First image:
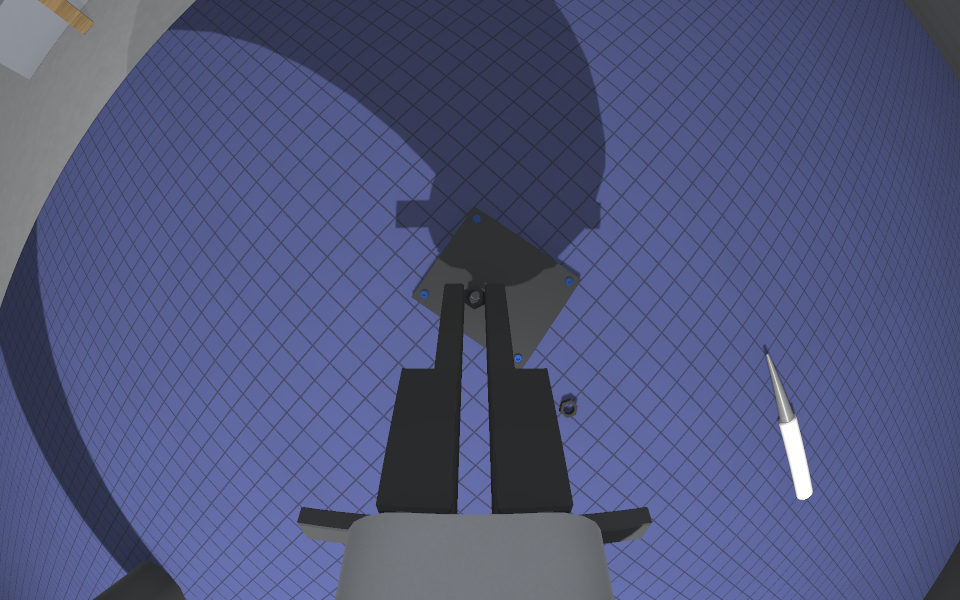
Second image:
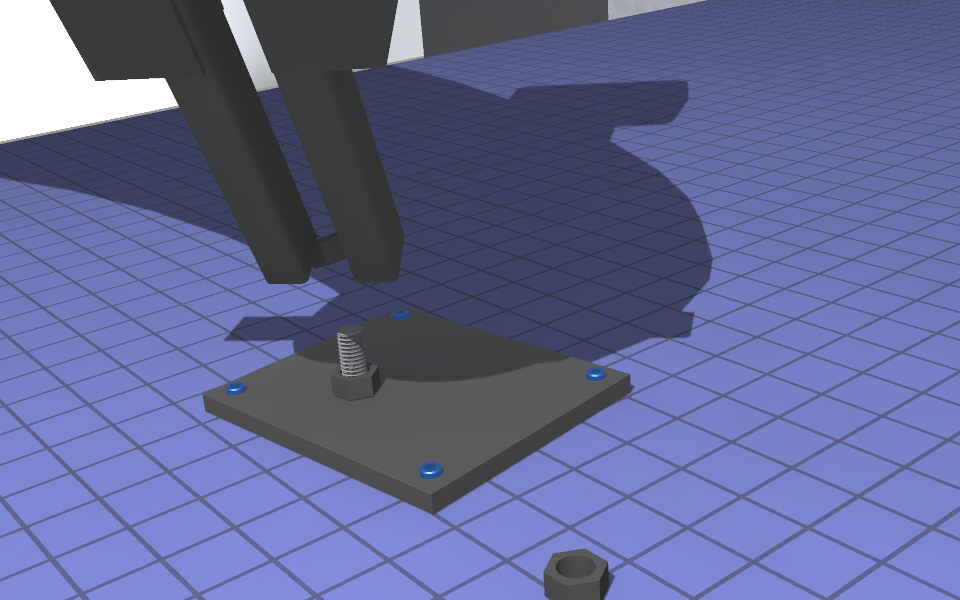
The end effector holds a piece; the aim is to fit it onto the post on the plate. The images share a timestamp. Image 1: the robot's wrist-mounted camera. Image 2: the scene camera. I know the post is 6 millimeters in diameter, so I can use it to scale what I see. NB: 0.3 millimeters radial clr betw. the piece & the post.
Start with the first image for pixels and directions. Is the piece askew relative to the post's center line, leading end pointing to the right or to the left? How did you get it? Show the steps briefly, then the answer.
Leading end at (476, 298)
10 mm back along its center line: (469, 294)
If it were straight, that would be at (476, 297)
The difference has a component of 6.6 px to the left
At about 2.17 px/mm, that's 6.6 / 2.17 = 3.0 mm
Its top leans asin(3.0 / 10) = 17° that way, so its leading end points to the right
=> Right

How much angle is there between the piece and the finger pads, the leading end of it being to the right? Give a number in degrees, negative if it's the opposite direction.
18

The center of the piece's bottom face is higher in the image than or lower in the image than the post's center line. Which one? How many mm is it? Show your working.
Leading end at (476, 298), post at (475, 293)
Gap along the axis ≈ 17.6 mm
Pushed straight on, it lands at (476, 299)
Its miss has a component of 5.9 px toward the bottom of the picture
Scale that way ≈ 1.9 px/mm
Offset = 5.9 / 1.9 = 3.1 mm
=> Lower, 3.1 mm

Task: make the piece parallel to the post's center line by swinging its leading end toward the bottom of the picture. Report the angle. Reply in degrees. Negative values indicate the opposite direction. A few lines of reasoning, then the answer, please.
Leading end at (476, 298)
10 mm back along its center line: (469, 294)
If it were straight, that would be at (476, 297)
The difference has a component of 2.6 px toward the top of the picture
At about 2.17 px/mm, that's 2.6 / 2.17 = 1.2 mm
Its top leans asin(1.2 / 10) = 7° that way, so its leading end points toward the bottom of the picture
=> -7
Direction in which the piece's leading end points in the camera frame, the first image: [0.30, 0.17, 0.94]
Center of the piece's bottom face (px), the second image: (337, 259)
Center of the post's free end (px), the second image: (349, 329)
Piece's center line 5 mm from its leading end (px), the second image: (328, 237)
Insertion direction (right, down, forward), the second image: [0.07, 0.93, 0.37]
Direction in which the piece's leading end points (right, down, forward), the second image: [0.35, 0.92, 0.19]
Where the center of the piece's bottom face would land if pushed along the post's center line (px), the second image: (347, 334)

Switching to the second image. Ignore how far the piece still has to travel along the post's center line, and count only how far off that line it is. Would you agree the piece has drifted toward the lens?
Yes

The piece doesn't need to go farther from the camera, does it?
Yes, it does.
